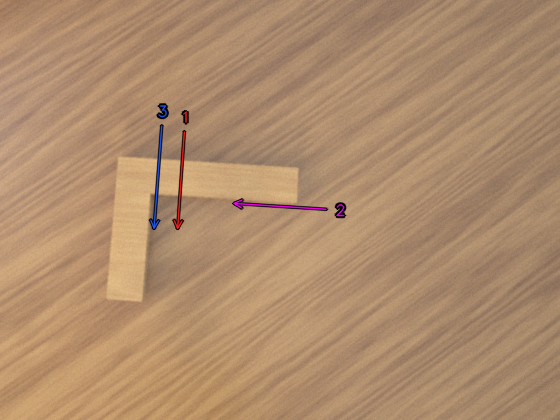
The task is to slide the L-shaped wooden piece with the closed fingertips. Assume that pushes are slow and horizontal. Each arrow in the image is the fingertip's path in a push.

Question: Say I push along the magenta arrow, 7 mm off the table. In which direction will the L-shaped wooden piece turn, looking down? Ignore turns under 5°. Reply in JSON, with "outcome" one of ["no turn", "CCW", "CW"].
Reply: {"outcome": "no turn"}
